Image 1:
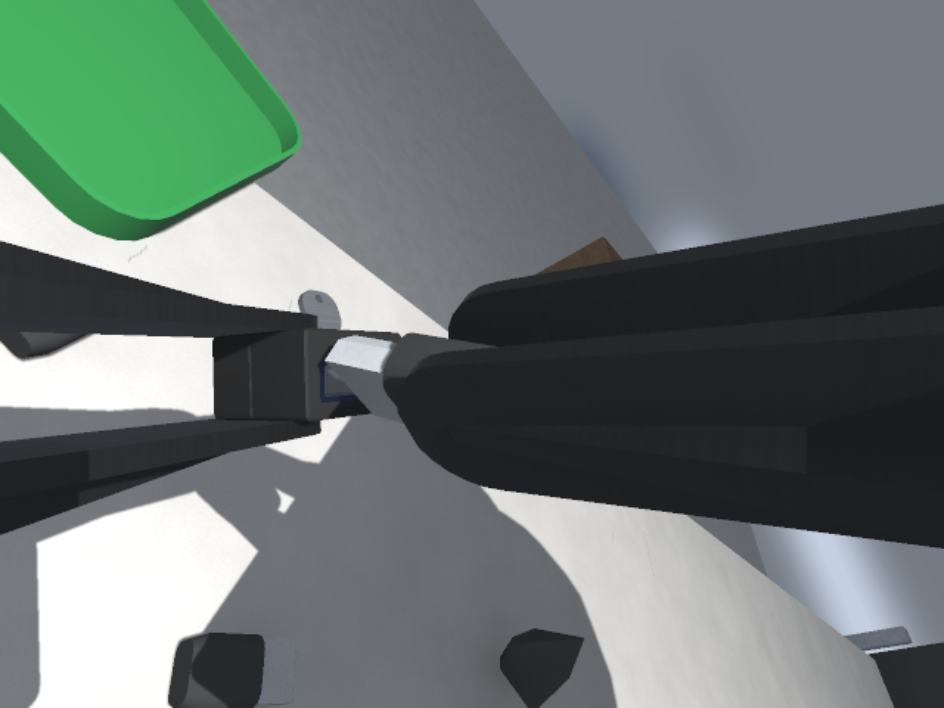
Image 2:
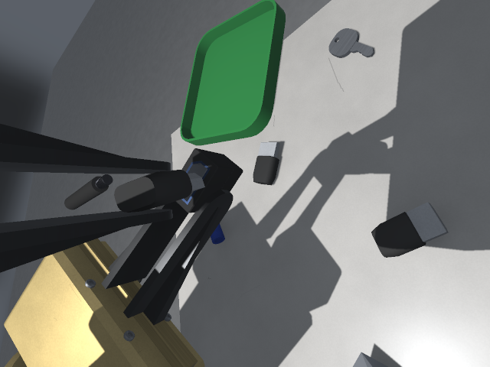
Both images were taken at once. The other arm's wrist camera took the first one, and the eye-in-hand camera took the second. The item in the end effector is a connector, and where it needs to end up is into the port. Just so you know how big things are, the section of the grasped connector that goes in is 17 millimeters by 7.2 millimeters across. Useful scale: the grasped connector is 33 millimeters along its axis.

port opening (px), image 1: [360, 372]
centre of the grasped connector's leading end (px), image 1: [360, 372]
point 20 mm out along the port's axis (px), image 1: [454, 369]
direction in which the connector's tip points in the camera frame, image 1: [-0.86, -0.15, 0.49]
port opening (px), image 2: [191, 180]
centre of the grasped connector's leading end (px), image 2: [185, 184]
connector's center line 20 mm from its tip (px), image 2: [158, 190]
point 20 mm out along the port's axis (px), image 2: [158, 178]
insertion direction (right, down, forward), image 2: [0.43, 0.03, 0.90]
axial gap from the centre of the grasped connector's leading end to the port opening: 2.3 mm
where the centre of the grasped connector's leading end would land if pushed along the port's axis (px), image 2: [188, 185]
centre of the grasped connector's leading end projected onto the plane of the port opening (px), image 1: [350, 372]
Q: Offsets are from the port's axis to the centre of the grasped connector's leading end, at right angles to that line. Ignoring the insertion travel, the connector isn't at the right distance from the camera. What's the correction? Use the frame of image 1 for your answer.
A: Move it farther from the camera.
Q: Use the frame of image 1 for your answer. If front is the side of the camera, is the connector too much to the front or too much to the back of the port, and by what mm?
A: Too much to the front, 2.4 mm.
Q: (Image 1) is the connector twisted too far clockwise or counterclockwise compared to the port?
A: clockwise
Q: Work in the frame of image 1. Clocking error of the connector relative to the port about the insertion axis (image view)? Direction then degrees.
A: CW 37 deg
